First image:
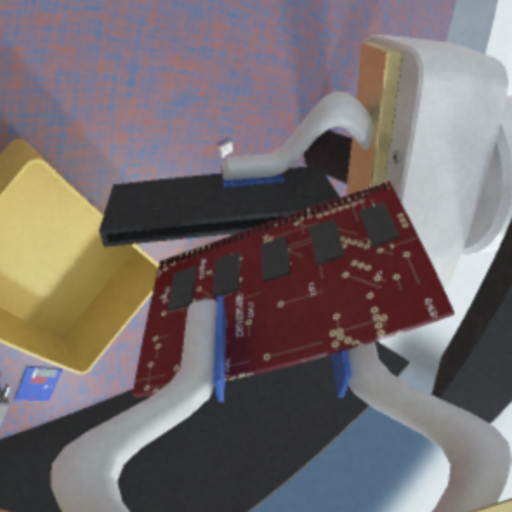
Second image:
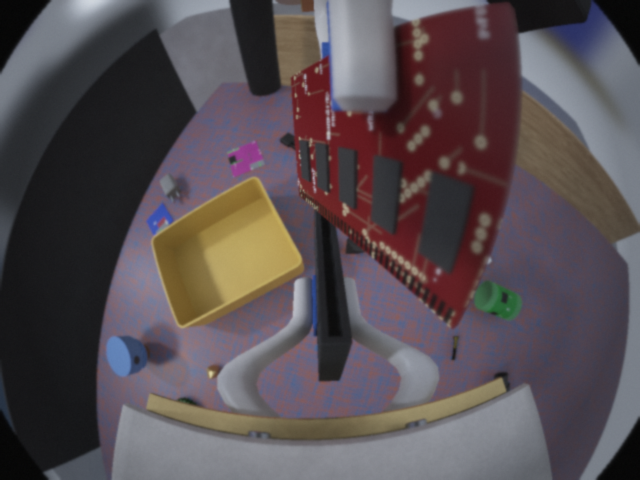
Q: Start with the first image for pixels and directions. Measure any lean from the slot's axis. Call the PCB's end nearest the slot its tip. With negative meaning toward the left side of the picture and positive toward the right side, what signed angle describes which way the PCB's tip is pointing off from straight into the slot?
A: +8°

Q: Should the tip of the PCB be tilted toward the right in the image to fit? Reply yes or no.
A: no

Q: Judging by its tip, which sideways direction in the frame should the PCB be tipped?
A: Left

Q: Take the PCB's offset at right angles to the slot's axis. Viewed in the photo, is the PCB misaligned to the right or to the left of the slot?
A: Right

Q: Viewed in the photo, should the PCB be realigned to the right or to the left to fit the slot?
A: Left

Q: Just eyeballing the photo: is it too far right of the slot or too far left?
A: It's too far right.

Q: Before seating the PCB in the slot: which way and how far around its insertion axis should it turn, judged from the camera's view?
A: clockwise 23°

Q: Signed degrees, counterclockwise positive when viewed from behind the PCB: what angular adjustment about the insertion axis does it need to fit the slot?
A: -23

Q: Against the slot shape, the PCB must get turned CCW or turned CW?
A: CW

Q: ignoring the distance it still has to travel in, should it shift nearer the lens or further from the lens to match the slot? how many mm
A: further from the lens, 2.8 mm

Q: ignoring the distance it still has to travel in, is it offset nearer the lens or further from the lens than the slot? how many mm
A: nearer the lens, 2.8 mm

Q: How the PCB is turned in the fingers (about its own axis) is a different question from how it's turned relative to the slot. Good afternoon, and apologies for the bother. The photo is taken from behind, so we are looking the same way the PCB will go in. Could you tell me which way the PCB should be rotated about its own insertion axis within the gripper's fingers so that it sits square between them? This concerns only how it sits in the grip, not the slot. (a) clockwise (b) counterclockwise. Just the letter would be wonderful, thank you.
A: a

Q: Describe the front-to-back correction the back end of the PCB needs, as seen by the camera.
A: Leaning toward the camera
